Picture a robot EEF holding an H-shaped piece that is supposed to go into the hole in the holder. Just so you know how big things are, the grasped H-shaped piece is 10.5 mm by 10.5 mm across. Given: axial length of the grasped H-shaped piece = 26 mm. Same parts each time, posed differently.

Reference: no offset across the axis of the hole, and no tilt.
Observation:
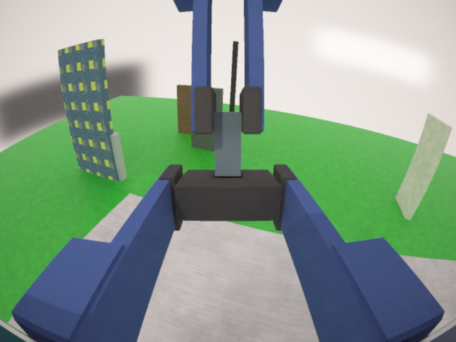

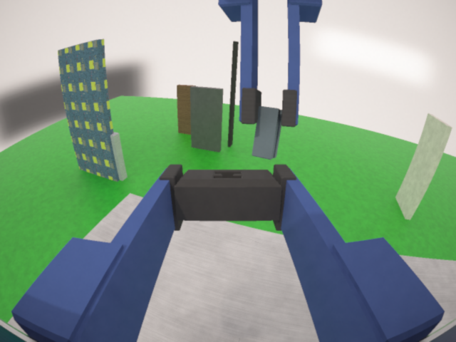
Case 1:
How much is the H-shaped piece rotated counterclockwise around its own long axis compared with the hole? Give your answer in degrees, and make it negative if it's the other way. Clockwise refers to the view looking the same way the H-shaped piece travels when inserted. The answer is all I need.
-27

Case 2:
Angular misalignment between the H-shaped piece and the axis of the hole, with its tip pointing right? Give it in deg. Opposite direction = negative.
-7

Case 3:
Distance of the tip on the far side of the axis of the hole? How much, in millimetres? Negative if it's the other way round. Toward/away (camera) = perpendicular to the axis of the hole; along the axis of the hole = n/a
25

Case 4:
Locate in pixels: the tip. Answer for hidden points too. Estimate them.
[264, 157]

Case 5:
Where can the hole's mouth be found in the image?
[227, 174]

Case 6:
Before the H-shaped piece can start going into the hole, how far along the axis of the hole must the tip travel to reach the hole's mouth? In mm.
3 mm

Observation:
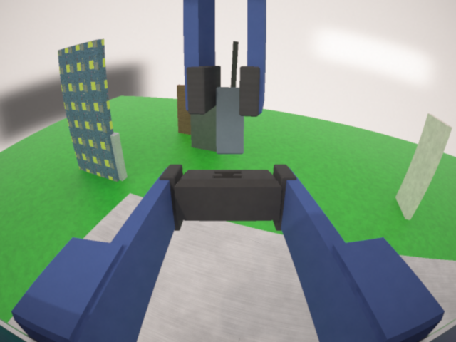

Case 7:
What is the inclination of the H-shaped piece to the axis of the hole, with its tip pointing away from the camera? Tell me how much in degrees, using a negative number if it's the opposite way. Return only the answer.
0

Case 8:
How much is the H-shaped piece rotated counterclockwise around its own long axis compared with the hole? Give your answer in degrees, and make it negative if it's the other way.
0

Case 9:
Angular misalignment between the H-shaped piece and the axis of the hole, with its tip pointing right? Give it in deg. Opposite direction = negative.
0

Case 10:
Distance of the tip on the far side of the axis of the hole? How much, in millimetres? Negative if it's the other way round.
-2

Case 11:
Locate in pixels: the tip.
[229, 152]

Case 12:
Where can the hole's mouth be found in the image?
[227, 174]

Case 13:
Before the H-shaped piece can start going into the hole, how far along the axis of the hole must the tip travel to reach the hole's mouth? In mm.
10 mm

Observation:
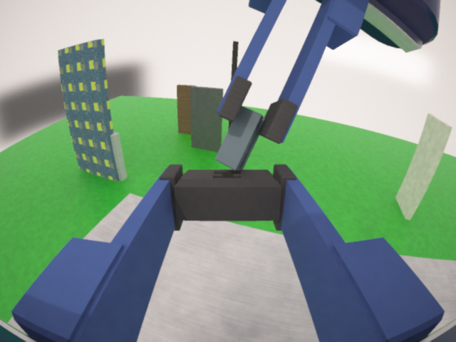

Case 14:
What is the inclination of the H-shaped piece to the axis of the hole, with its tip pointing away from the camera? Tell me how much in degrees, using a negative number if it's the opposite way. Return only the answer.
-1

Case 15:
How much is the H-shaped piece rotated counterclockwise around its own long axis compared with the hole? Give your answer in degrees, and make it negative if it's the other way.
-24

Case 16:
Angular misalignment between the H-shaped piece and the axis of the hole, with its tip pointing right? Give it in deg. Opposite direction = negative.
-25

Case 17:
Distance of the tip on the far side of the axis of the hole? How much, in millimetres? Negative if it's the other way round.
5

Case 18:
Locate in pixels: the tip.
[229, 165]

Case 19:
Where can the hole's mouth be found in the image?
[227, 174]

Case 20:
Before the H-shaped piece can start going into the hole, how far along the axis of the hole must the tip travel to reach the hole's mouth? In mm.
3 mm

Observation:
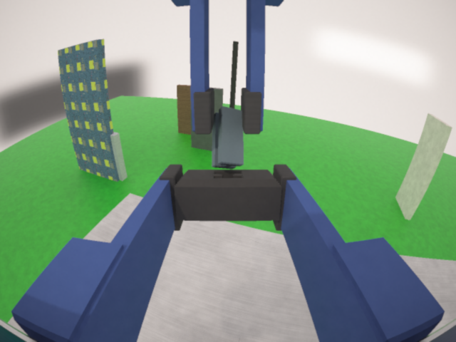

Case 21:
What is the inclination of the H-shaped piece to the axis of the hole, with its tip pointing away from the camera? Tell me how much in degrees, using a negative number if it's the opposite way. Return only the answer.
-24

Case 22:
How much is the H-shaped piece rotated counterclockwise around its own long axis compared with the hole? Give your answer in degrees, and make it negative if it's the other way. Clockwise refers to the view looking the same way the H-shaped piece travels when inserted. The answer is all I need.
26

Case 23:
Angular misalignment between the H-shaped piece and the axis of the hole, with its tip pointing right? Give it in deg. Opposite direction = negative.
0

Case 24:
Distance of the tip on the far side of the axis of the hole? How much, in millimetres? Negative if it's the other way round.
3

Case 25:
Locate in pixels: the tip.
[227, 166]

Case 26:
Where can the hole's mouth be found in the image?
[227, 174]

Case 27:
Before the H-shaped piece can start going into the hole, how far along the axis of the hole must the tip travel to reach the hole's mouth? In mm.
3 mm

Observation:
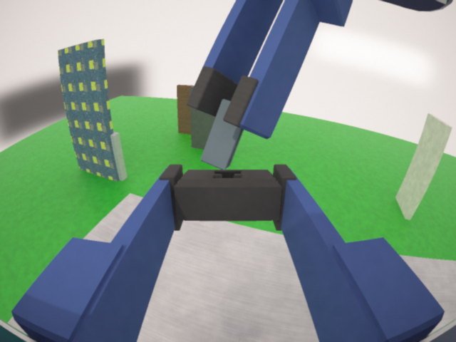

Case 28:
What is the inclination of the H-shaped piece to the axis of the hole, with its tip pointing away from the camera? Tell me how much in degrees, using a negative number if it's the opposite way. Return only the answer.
2

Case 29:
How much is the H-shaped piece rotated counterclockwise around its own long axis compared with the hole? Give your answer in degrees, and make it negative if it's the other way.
-13

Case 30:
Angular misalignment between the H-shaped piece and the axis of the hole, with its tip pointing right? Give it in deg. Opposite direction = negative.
-20

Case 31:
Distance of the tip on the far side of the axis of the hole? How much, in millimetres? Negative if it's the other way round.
-2

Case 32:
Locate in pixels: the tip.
[215, 164]

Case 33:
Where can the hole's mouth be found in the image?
[227, 174]

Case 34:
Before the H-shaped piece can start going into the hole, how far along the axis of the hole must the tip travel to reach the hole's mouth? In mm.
5 mm

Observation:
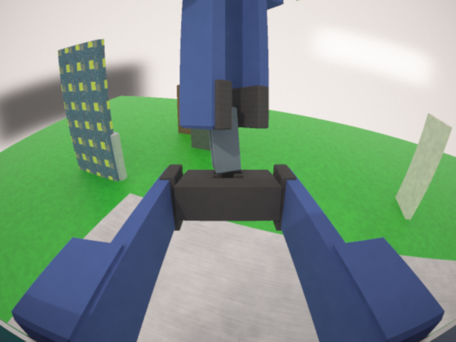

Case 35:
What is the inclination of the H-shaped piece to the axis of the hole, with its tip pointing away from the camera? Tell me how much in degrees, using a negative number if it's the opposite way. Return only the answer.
5

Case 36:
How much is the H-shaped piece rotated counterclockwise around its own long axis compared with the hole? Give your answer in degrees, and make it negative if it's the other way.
13

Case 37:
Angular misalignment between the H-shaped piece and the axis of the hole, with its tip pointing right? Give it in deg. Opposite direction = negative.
5

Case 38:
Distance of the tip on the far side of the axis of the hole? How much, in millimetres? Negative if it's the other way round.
2

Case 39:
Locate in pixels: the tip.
[226, 168]

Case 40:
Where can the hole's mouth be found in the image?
[227, 174]

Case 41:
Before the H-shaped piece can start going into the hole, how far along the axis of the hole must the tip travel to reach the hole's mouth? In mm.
2 mm

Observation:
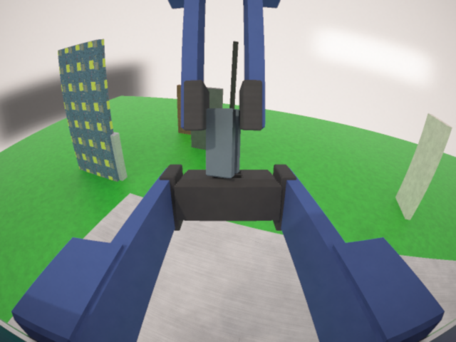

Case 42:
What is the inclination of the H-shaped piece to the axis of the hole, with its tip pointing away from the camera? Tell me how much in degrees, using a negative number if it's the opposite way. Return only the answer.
0

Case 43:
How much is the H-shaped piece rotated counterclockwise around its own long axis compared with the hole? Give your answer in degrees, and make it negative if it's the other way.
-20

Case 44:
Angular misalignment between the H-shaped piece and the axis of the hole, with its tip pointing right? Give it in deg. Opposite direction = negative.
-1

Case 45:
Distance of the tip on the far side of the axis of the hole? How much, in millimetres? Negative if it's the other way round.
-5

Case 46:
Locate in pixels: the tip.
[223, 174]

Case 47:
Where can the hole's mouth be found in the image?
[227, 174]

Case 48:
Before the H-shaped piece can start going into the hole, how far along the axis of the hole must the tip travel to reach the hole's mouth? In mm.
1 mm
